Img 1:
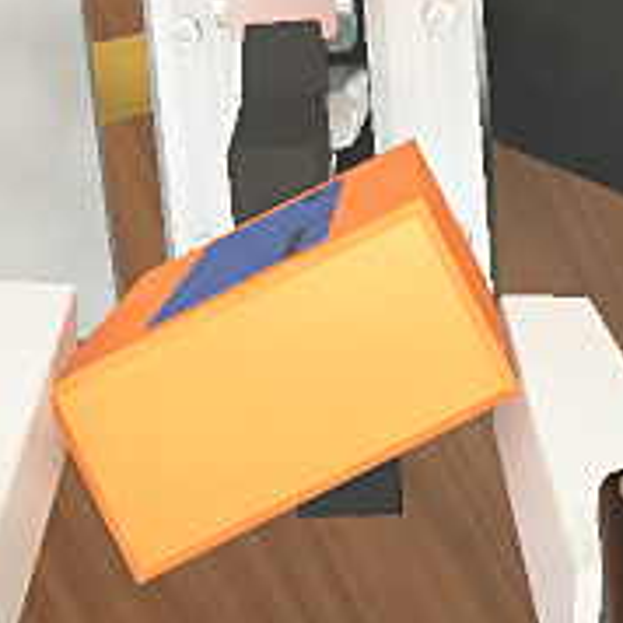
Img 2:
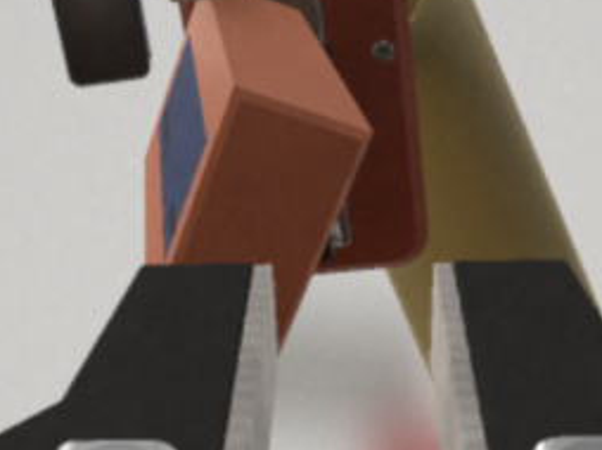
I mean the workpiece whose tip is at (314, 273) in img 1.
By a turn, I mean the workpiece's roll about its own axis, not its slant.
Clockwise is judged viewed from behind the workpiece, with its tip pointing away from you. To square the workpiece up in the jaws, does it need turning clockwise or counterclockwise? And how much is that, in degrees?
29° clockwise
